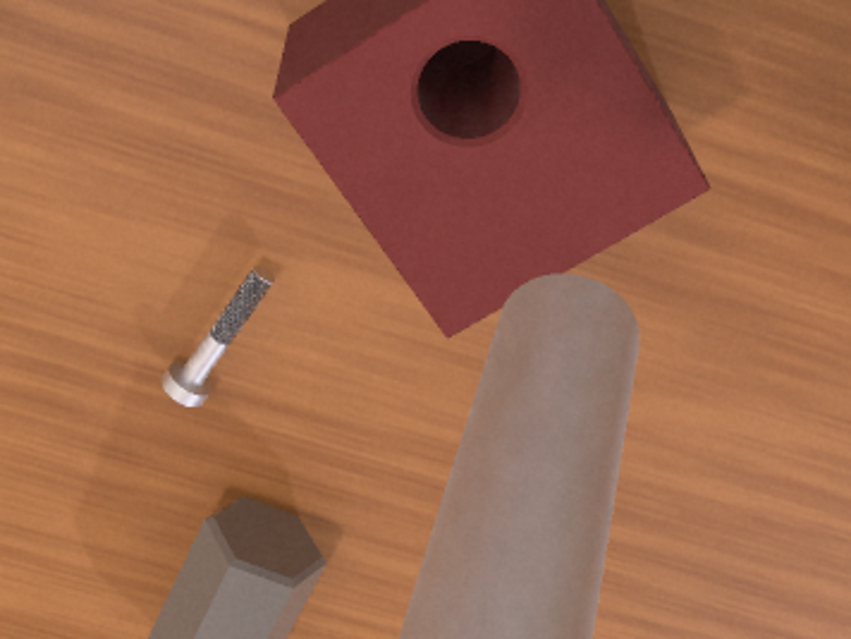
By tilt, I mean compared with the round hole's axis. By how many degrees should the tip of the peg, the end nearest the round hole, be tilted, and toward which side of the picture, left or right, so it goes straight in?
14° to the left
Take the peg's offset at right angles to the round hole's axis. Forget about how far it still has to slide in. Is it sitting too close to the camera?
No
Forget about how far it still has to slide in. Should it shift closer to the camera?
Yes
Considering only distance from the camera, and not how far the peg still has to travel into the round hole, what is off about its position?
It is too far from the camera
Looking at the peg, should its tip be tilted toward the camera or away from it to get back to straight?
away
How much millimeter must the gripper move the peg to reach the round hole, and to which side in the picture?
7 mm to the left
